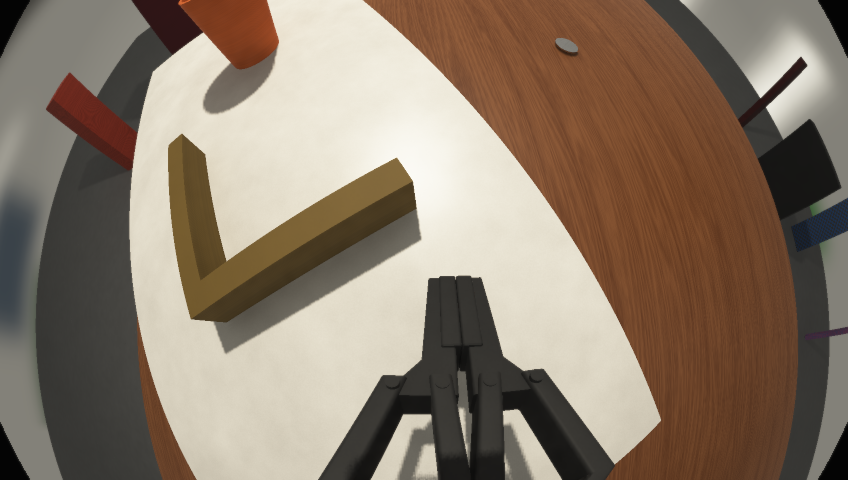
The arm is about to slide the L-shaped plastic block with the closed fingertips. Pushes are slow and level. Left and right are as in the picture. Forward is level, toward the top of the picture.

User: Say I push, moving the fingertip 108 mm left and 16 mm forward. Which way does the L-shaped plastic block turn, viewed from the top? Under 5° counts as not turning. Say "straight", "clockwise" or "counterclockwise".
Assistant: straight

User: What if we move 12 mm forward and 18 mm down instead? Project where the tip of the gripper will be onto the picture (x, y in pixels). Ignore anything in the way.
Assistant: [451, 271]

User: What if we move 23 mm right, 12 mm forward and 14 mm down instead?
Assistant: [497, 269]

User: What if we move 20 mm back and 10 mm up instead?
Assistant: [456, 335]

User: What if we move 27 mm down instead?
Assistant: [450, 296]
